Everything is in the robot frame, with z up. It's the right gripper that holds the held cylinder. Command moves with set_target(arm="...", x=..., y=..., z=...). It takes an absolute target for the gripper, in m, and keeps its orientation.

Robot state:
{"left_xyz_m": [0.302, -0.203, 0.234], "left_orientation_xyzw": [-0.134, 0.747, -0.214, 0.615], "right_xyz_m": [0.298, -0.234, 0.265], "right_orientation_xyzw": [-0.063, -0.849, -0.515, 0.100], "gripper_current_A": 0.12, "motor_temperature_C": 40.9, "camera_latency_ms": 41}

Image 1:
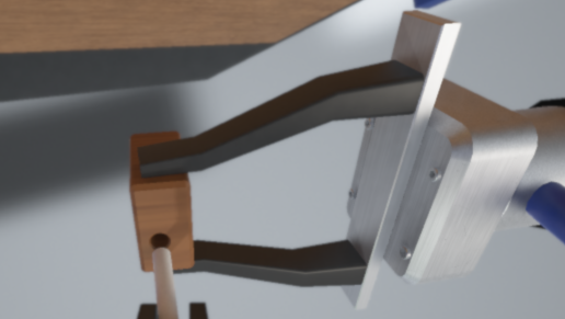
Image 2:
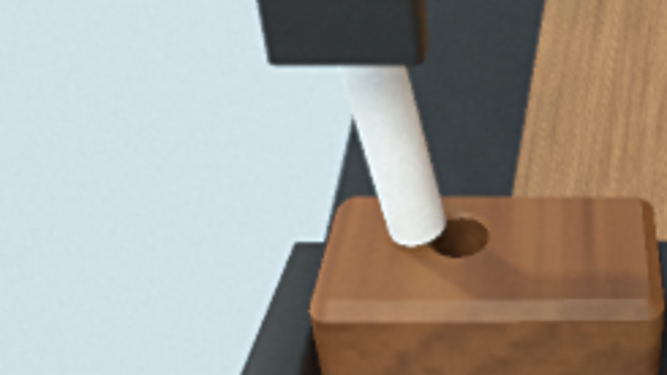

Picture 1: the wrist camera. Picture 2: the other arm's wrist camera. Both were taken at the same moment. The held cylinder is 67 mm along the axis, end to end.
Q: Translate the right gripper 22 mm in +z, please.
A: set_target(arm="right", x=0.298, y=-0.234, z=0.287)
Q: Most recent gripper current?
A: 0.12 A
